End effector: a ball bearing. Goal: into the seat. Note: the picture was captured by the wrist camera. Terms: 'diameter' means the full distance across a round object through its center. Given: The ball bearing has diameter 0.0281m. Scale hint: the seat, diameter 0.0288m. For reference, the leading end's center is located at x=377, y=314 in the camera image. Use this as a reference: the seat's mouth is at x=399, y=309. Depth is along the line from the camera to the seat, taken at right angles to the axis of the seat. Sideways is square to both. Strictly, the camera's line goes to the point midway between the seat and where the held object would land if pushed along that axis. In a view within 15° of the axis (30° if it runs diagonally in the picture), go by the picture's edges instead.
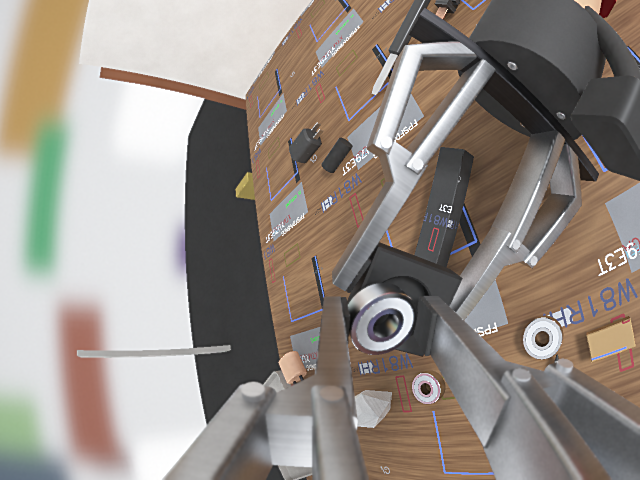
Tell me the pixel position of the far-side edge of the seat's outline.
x=411, y=334
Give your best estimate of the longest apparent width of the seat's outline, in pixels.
67 px
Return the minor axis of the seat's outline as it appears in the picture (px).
57 px
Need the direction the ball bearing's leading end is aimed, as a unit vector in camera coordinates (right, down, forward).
[-0.22, -0.28, 0.94]
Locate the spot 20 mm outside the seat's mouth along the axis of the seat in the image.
x=412, y=330
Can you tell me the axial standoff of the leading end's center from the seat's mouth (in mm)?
7 mm
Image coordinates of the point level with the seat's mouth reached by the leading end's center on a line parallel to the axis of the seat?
x=374, y=307
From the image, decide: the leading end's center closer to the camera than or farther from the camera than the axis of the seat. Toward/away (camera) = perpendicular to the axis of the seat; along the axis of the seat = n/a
closer
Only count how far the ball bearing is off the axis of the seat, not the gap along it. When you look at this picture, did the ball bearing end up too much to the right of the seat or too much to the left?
left
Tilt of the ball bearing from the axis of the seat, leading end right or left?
left
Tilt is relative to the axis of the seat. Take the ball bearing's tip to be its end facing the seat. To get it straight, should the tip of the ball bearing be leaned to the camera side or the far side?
Lean it 11° to the far side.
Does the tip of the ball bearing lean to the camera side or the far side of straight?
It leans to the camera side, by 11°.
